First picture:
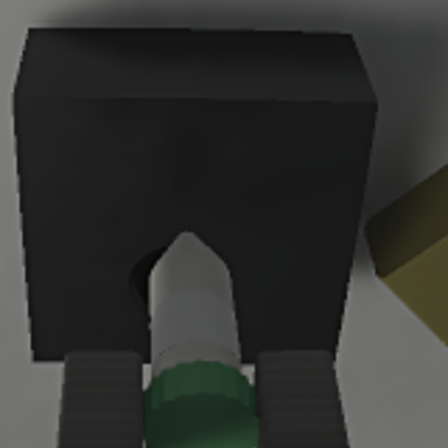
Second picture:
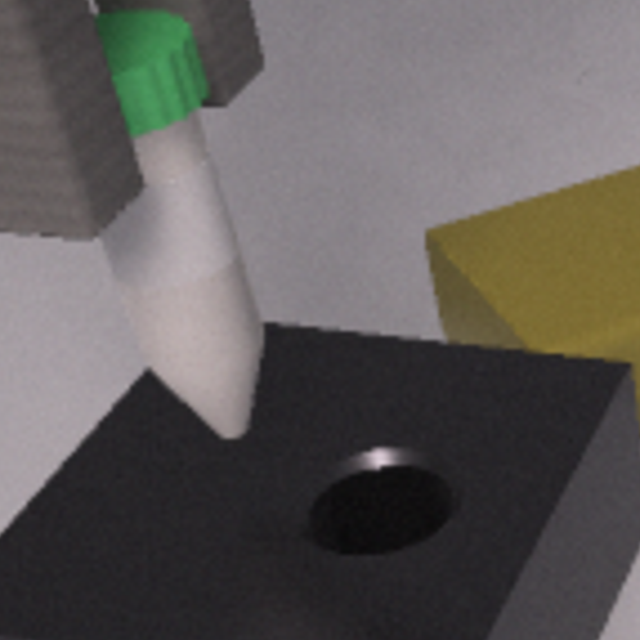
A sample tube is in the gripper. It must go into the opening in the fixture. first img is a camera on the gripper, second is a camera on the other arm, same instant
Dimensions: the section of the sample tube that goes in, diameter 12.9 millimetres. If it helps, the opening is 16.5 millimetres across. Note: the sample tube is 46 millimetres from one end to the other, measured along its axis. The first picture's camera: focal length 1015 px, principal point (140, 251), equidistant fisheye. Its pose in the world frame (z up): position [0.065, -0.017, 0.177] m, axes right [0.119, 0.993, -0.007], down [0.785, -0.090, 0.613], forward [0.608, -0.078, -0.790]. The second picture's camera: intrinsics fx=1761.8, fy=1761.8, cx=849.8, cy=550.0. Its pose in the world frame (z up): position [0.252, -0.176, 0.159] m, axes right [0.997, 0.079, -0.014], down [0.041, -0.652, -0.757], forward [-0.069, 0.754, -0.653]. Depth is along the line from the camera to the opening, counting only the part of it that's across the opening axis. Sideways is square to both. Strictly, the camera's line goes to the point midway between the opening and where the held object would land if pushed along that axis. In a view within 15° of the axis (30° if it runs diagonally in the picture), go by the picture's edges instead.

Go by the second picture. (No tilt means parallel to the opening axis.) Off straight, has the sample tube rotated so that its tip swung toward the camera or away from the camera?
Toward the camera
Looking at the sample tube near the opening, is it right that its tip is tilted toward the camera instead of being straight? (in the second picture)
Yes
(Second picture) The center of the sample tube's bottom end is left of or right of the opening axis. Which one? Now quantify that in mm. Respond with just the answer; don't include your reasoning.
Left, 13.3 mm
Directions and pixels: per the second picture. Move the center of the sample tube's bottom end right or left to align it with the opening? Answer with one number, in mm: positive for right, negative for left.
13.3
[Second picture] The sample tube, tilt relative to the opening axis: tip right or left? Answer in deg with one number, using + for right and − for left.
1
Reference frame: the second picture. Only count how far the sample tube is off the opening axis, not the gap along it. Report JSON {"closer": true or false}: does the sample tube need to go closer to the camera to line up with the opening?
{"closer": true}
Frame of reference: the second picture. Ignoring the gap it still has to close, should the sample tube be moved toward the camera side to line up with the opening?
Yes
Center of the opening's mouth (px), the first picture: (179, 285)
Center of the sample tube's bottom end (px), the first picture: (186, 239)
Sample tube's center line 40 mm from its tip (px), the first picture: (199, 405)
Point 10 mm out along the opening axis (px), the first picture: (181, 321)
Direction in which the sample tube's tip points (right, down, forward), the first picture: [-0.01, -0.58, 0.81]
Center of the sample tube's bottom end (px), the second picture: (233, 429)
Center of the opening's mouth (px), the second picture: (379, 500)
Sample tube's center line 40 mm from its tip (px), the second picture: (123, 98)
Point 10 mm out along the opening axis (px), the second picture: (362, 429)
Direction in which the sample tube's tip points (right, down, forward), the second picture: [0.05, 0.77, 0.64]
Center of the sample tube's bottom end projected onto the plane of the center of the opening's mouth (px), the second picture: (248, 481)
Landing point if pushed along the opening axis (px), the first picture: (185, 214)
